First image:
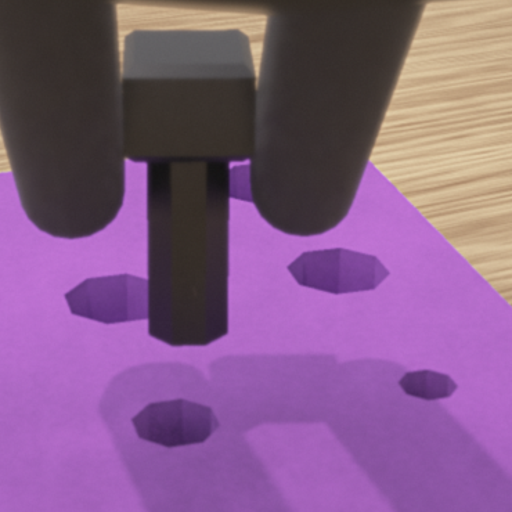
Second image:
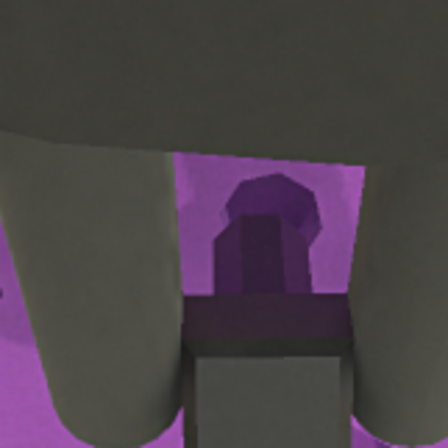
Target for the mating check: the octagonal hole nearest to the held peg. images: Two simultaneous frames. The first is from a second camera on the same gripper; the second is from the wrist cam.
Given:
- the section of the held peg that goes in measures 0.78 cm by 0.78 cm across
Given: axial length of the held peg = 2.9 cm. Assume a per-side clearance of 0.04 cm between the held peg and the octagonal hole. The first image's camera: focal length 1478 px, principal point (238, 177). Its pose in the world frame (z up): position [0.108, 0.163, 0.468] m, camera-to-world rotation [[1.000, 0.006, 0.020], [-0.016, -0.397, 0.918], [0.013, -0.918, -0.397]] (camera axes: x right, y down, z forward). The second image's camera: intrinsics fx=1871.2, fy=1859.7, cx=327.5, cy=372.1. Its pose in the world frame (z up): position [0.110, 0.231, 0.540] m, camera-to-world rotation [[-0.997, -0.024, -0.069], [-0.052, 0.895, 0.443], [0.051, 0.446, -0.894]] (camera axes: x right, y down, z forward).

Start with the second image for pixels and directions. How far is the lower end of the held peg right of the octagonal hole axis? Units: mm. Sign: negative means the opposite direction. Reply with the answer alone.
-1.1
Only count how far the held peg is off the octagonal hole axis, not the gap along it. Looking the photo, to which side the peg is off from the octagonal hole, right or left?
Left
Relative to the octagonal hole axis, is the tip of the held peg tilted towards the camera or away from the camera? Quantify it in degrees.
0°
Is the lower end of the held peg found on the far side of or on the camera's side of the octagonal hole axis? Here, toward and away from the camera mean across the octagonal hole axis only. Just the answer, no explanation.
Camera's side
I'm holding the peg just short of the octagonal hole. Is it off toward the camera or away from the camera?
It's off toward the camera.
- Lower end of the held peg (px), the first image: (187, 326)
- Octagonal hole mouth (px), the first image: (175, 422)
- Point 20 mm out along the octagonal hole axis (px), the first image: (174, 247)
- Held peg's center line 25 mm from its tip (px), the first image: (187, 88)
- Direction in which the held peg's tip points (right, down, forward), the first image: [-0.01, 0.92, 0.40]
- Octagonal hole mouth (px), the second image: (271, 220)
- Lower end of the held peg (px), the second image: (260, 257)
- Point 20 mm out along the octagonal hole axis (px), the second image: (277, 313)
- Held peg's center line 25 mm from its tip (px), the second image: (266, 394)
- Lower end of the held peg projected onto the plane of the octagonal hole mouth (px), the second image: (257, 204)
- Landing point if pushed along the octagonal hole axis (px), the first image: (187, 430)
